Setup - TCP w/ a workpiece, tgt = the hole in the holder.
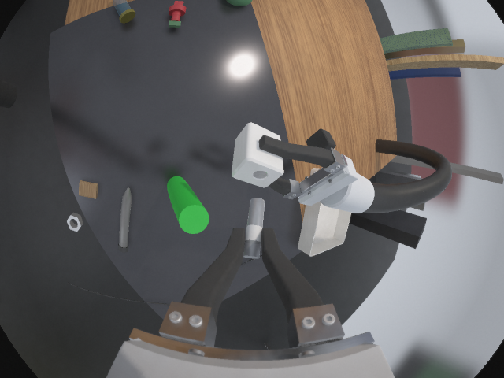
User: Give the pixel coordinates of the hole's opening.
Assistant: (260, 175)

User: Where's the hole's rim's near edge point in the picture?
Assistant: (260, 171)

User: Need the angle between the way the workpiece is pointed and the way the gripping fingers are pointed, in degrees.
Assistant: 43°

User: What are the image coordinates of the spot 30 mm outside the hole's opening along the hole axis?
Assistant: (260, 206)

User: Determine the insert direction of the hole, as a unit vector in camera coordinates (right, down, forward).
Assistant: [0.01, -0.84, 0.54]

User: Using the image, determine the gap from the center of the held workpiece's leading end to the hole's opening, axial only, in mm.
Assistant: 25 mm

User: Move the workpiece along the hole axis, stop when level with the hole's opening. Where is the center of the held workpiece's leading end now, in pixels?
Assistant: (257, 174)

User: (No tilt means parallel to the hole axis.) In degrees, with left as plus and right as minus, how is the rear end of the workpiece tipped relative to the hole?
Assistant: +5°

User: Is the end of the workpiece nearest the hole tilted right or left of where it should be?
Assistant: right
